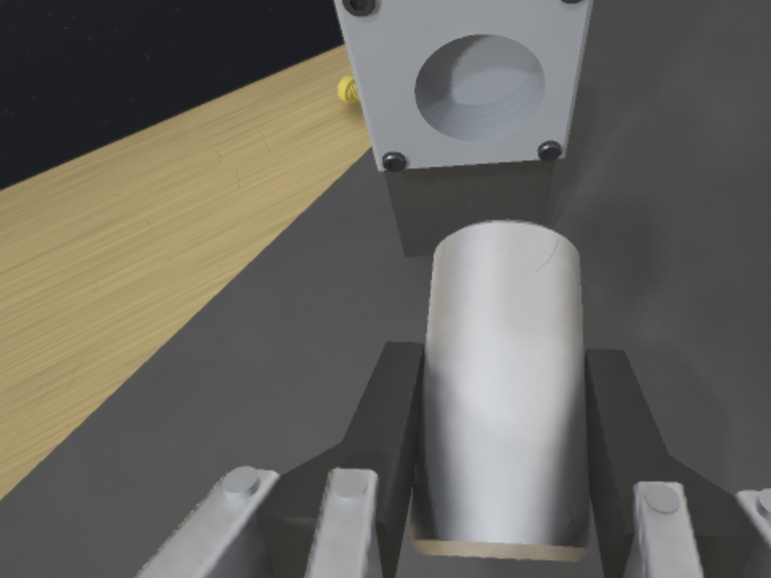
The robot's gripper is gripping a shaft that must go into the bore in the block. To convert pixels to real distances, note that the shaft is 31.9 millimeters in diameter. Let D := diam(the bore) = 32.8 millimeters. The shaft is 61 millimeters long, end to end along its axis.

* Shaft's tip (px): x=506, y=255
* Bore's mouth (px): x=480, y=93
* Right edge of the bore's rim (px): x=545, y=84
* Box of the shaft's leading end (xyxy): [443, 219, 570, 284]
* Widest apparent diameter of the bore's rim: 131 px
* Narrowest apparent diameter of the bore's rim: 106 px
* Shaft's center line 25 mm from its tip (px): x=503, y=362
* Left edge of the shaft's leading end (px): x=444, y=256
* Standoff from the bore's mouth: 45.1 mm
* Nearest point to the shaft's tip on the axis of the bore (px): x=497, y=242
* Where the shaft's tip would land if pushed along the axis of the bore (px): x=488, y=109
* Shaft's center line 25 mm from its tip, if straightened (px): x=519, y=360
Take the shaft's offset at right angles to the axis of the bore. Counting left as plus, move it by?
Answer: 1.6 mm
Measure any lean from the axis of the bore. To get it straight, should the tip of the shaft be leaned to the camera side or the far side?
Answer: Lean it 2° to the far side.
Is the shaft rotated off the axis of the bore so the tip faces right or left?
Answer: Right
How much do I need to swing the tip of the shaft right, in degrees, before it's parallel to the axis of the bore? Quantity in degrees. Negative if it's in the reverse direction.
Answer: -7
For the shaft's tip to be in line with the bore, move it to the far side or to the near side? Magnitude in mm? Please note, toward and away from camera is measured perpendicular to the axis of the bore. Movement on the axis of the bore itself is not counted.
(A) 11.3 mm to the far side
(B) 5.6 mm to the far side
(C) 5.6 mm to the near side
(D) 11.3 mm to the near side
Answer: C
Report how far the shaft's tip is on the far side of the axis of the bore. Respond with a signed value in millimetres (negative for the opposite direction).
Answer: +5.6
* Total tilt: 7°
